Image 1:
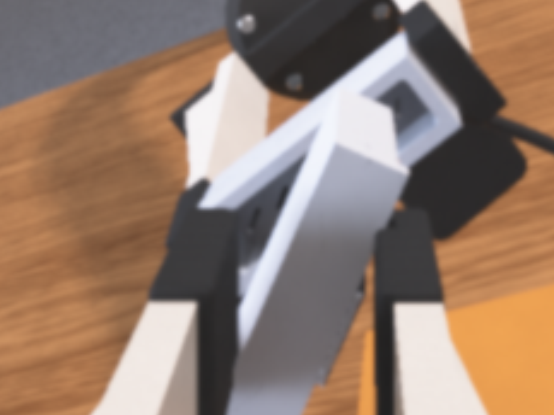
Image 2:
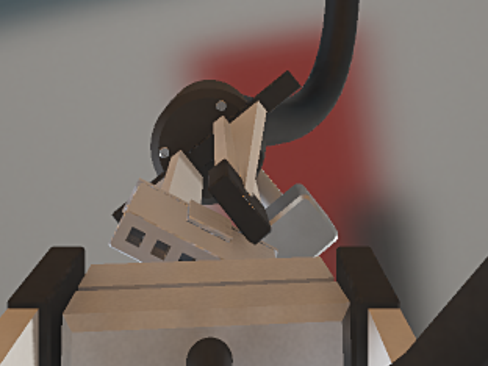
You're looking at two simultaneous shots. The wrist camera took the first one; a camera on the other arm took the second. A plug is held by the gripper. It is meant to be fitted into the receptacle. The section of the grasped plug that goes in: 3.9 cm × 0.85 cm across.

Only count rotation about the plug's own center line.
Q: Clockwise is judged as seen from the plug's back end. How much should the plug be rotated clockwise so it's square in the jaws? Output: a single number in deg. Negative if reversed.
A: -24
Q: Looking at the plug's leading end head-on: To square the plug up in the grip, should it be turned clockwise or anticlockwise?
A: clockwise
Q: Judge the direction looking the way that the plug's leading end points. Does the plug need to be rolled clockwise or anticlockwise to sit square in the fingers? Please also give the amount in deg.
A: 24 degrees anticlockwise
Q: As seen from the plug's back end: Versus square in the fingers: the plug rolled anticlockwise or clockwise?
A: clockwise
